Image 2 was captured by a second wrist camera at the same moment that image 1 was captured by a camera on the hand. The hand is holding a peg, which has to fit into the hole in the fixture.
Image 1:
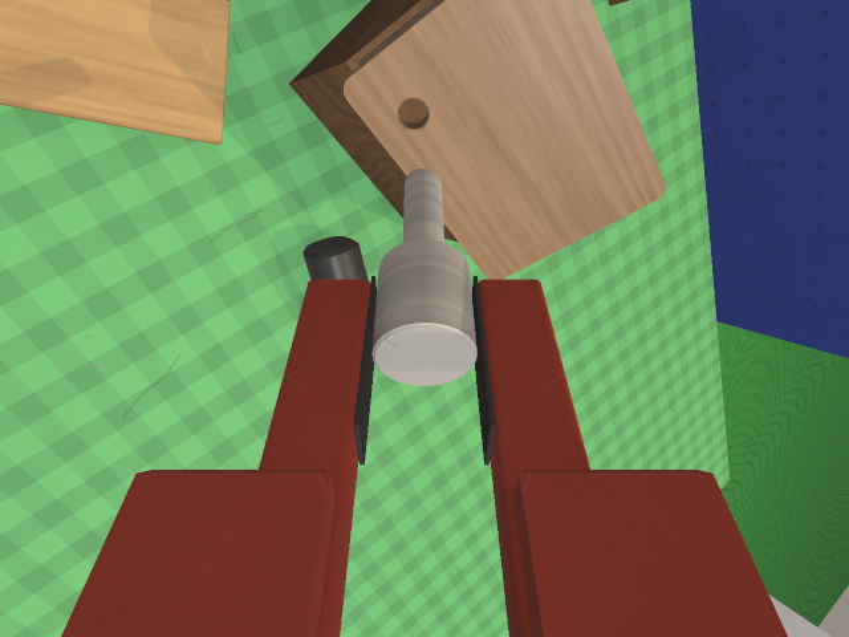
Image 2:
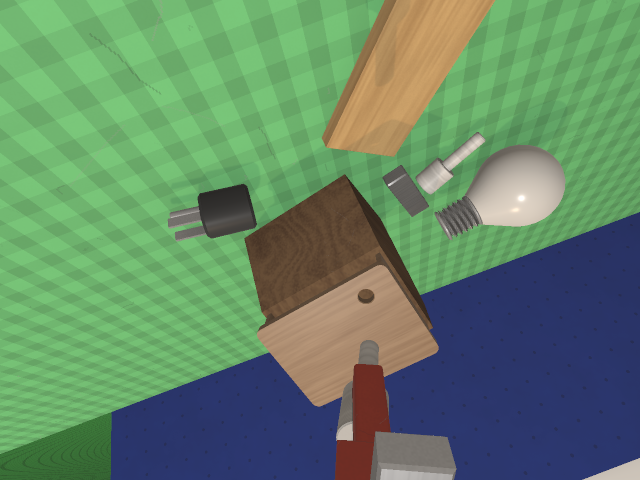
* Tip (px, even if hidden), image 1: [423, 182]
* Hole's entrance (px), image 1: [413, 114]
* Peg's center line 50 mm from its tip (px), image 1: [424, 356]
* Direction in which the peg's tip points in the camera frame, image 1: [-0.01, -0.76, 0.65]
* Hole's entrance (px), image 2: [366, 296]
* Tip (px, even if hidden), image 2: [369, 346]
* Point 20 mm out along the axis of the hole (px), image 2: [368, 316]
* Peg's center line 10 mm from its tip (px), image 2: [368, 361]
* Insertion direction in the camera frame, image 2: [0.07, -0.37, 0.93]
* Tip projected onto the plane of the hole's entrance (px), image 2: [365, 301]
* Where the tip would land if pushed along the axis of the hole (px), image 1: [423, 115]
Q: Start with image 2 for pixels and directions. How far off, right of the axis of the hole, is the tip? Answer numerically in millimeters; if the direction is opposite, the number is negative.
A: -0.6
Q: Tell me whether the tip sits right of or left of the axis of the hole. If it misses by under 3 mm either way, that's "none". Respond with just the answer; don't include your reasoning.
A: none
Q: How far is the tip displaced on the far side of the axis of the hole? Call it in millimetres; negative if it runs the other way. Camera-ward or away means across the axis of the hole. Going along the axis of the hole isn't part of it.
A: 2.9
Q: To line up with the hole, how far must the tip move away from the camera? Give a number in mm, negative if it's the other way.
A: -2.9
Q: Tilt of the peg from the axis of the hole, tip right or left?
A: Right
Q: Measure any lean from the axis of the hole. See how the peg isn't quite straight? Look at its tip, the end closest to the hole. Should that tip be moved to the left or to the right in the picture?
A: Left
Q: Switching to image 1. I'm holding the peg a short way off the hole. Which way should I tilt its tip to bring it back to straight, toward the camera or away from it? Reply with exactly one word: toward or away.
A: away
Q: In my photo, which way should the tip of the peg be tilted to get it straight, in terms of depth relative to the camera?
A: Away from the camera
